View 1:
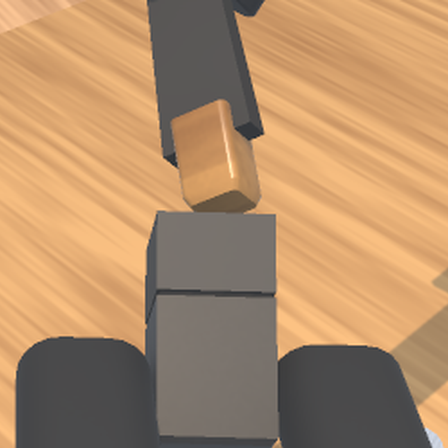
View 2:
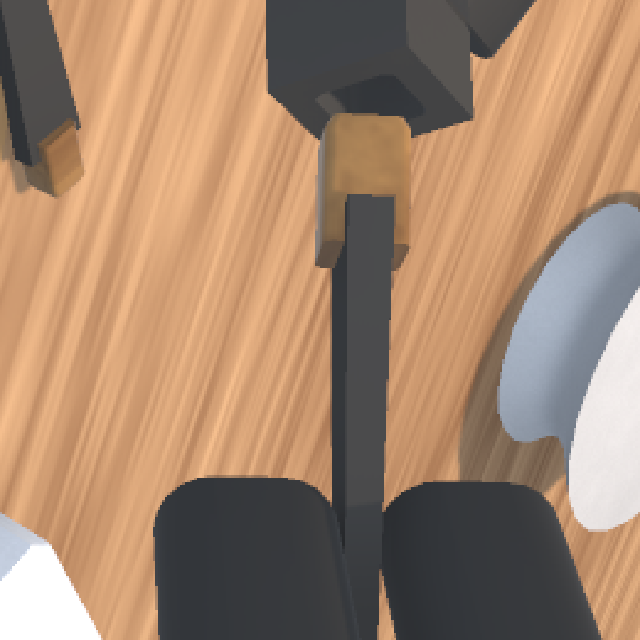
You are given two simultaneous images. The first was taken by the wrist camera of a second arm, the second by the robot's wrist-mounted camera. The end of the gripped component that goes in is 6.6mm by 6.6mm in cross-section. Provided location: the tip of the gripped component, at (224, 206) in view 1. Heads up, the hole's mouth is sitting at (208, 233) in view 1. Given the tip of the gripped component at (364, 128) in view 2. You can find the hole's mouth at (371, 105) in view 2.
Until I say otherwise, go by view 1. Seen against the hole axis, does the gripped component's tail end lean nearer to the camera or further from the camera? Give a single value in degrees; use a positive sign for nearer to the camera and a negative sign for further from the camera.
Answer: -5.6

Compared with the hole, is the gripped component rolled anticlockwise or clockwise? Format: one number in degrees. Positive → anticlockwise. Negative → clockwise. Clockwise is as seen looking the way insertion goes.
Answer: -34.4
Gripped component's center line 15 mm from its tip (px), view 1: (202, 84)
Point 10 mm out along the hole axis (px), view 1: (208, 144)
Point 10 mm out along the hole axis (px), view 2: (374, 217)
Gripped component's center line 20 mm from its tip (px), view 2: (359, 378)
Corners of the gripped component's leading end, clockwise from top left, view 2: (332, 112), (405, 116), (394, 143), (324, 139)
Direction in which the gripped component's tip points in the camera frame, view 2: [0.03, -0.98, 0.17]
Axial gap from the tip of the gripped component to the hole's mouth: 3.0 mm
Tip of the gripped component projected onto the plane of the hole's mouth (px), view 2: (363, 95)
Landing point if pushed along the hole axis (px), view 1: (224, 233)

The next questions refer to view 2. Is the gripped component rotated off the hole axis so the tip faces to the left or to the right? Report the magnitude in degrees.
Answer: 2.7° right

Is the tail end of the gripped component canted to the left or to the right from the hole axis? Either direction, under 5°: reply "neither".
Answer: neither
